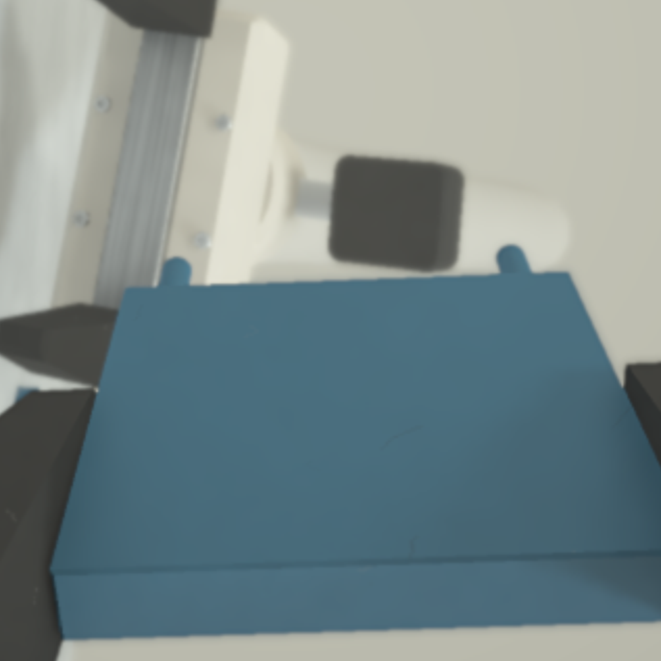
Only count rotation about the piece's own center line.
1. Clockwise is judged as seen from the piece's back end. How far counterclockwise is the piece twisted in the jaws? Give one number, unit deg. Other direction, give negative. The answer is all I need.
-2
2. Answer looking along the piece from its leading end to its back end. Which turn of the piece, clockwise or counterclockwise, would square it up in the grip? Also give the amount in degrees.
Clockwise, 2°
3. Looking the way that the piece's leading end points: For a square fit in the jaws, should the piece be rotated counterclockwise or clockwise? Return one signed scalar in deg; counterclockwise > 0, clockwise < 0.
2
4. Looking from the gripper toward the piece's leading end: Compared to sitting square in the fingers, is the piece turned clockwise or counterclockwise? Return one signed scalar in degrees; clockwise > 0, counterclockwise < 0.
2
